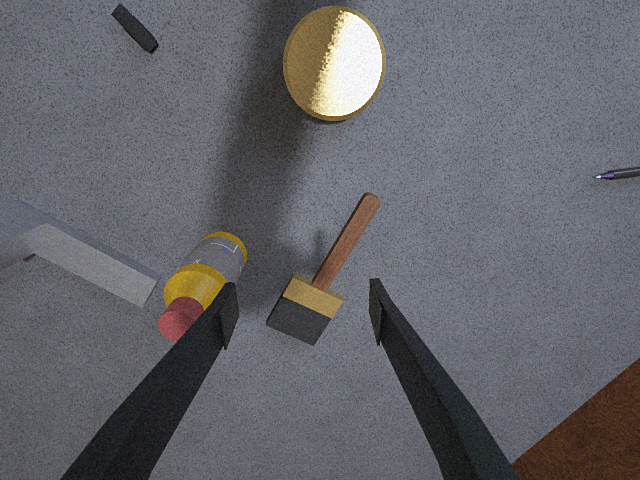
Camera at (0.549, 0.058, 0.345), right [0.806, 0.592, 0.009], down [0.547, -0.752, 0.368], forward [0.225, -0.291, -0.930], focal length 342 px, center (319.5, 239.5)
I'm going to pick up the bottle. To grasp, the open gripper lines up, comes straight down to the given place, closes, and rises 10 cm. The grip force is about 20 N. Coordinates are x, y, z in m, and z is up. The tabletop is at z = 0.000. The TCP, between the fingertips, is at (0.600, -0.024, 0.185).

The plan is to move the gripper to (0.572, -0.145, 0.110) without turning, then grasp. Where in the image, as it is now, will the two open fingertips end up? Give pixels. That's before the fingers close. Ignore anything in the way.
(151, 336) and (237, 334)

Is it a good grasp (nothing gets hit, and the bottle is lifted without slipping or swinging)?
No
